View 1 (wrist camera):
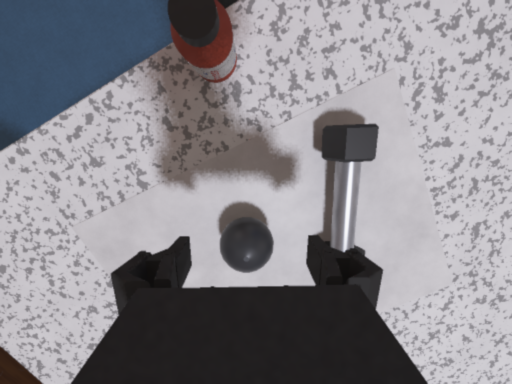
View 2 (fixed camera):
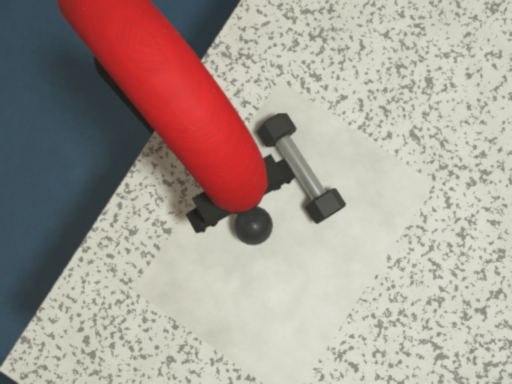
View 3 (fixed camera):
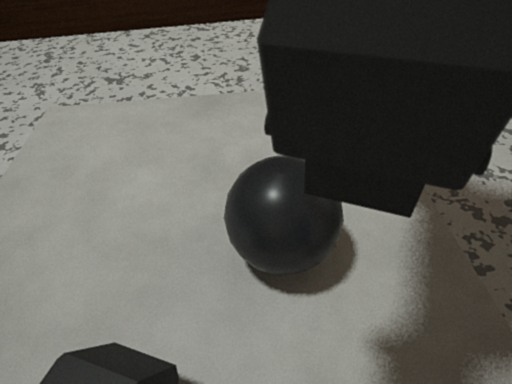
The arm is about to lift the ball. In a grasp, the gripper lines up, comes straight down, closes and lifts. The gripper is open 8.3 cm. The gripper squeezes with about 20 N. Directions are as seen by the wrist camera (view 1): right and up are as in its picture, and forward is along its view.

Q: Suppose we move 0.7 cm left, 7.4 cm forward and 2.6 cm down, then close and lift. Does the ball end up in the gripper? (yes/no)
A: yes
